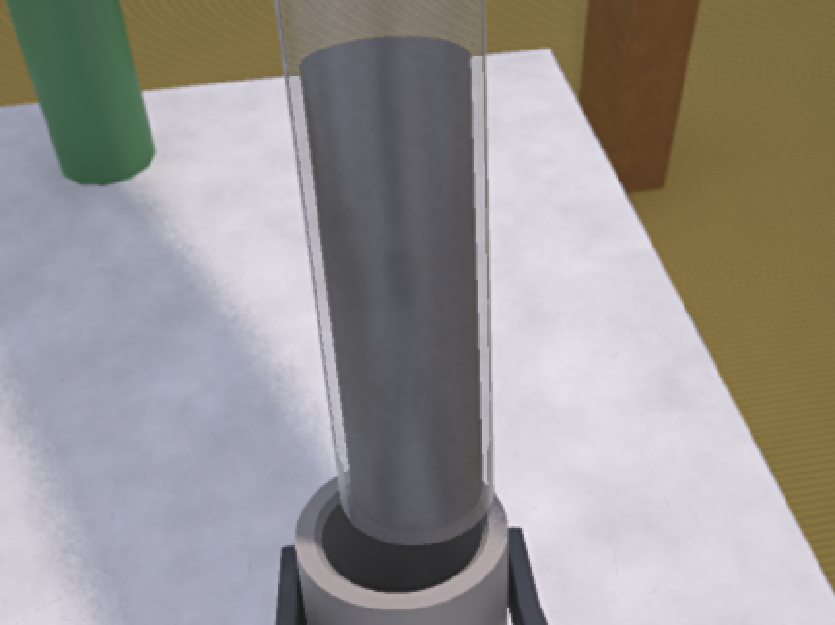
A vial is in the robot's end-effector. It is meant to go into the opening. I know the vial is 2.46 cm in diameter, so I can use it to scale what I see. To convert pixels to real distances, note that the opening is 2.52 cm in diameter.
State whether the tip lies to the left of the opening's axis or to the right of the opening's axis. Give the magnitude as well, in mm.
right, 2.9 mm
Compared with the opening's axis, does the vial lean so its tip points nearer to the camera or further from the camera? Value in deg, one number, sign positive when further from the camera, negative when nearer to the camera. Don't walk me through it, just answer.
1
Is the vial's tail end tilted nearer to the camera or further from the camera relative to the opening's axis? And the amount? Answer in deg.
nearer, 1°
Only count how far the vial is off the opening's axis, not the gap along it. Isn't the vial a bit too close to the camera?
No
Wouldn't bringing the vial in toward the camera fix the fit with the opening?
Yes
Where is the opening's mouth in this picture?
(401, 526)
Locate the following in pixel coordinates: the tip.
(417, 492)
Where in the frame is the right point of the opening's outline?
(481, 520)
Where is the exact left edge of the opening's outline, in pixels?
(321, 532)
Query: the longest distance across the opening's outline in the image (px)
161 px
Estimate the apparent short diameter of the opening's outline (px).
113 px
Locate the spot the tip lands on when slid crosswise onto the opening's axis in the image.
(400, 512)
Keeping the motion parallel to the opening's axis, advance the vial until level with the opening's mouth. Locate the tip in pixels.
(418, 505)
